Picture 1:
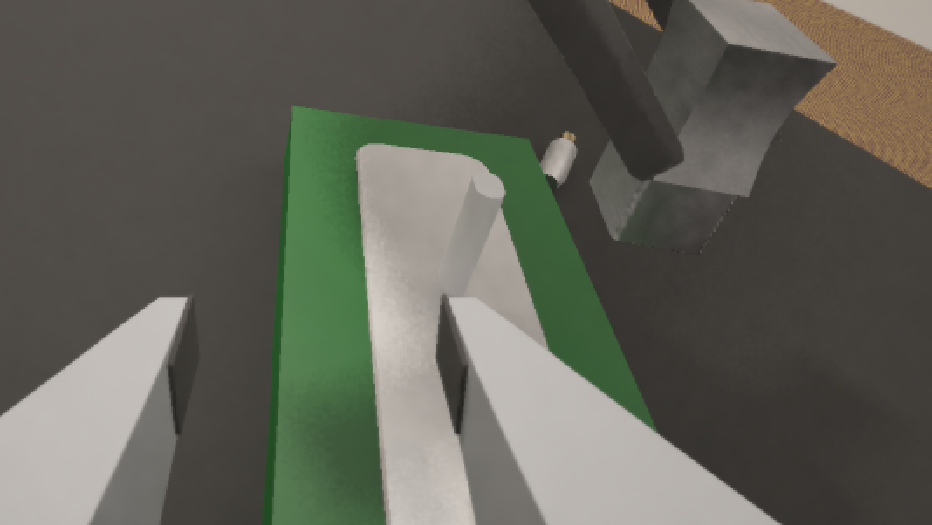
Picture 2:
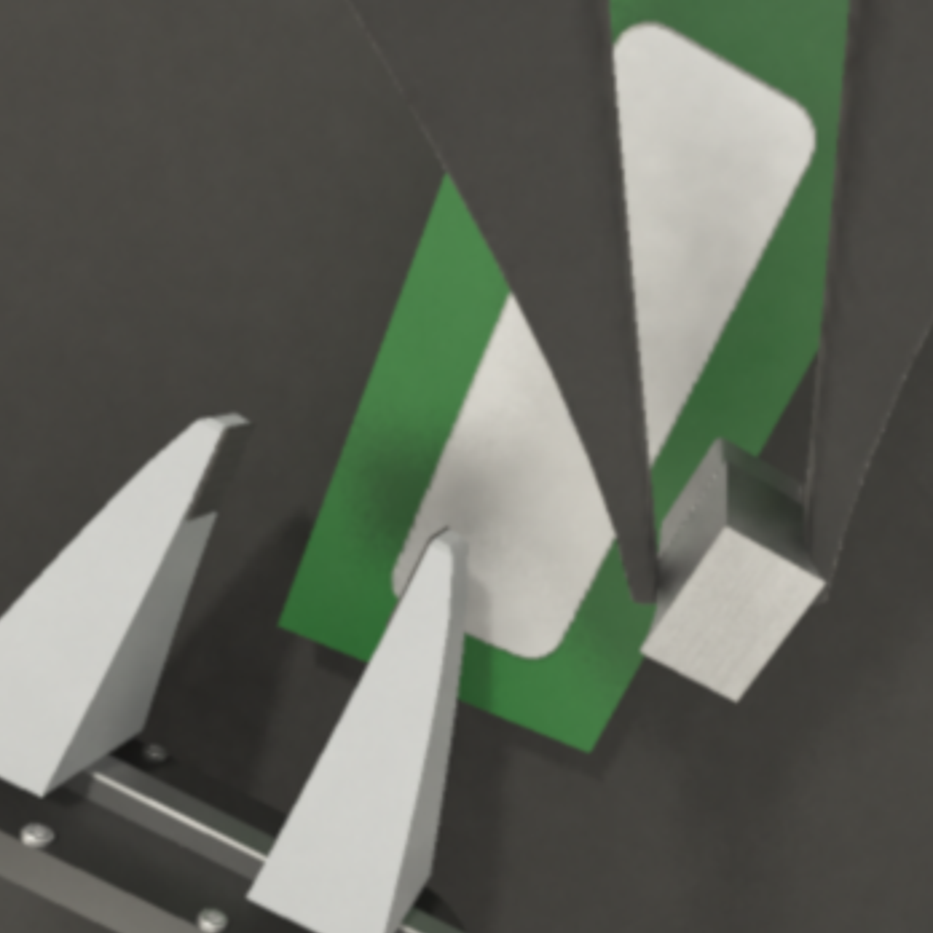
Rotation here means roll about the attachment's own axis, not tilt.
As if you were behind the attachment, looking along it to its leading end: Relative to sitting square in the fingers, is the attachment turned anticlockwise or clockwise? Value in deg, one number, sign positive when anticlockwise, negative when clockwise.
-31.9
